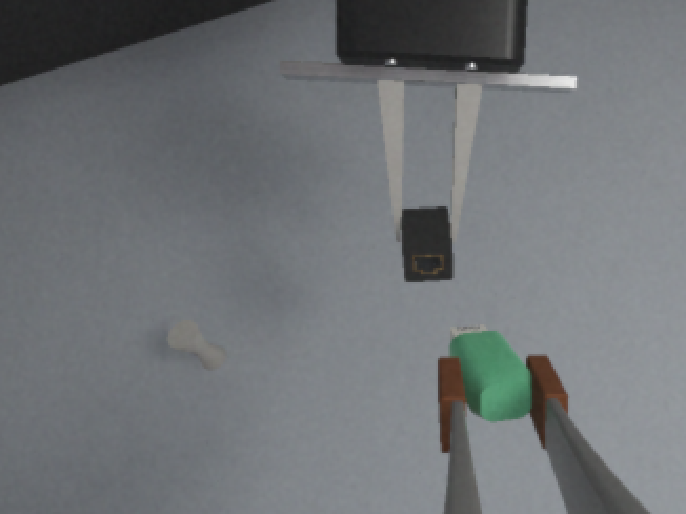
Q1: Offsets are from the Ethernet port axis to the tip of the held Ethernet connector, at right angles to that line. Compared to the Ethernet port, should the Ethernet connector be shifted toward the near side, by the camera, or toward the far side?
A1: Toward the far side, 21 mm.
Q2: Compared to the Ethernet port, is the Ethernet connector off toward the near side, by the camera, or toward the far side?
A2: Toward the near side, 21 mm.
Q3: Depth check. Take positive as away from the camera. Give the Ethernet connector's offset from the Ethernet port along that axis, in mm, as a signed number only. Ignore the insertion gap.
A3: -21
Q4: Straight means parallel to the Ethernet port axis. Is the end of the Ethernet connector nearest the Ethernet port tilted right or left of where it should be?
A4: left
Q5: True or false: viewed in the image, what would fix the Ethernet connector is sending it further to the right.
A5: False
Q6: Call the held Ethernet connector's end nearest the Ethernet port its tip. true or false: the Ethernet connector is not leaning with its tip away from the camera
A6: false
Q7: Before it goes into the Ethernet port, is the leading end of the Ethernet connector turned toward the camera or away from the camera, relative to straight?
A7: away
